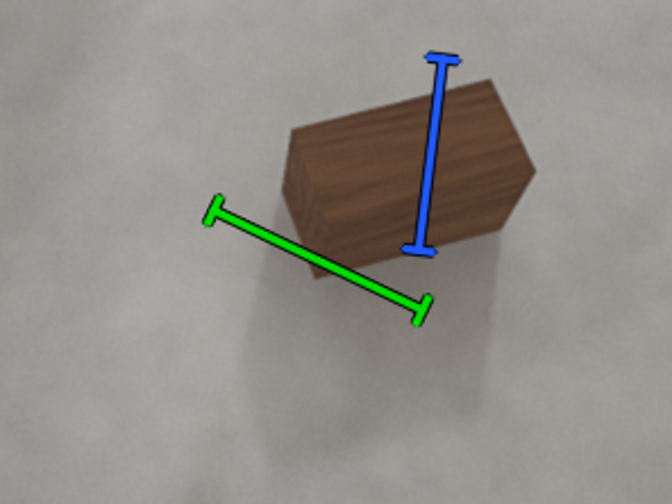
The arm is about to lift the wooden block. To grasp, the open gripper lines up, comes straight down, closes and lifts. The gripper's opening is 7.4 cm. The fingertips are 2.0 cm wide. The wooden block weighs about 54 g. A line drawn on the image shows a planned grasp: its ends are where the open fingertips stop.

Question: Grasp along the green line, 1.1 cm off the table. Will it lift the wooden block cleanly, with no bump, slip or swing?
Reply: No
